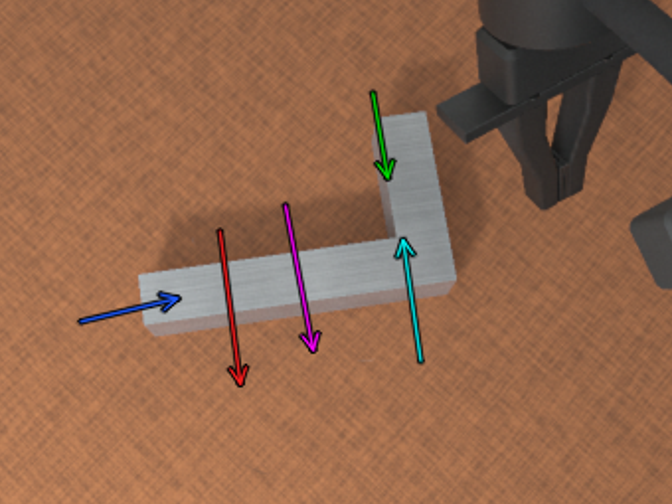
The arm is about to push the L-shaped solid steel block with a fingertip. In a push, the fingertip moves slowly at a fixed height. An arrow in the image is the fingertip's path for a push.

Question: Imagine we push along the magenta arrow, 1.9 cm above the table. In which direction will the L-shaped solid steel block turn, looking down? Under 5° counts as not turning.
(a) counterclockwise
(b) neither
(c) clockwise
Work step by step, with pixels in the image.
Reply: The push goes from (285, 205) to (313, 350).
In the image, it goes mostly down.
The center of mass is at (330, 254).
The push's line passes left of the center of mass.
Pushing down, left of the center of mass, turns it counterclockwise.
Answer: a
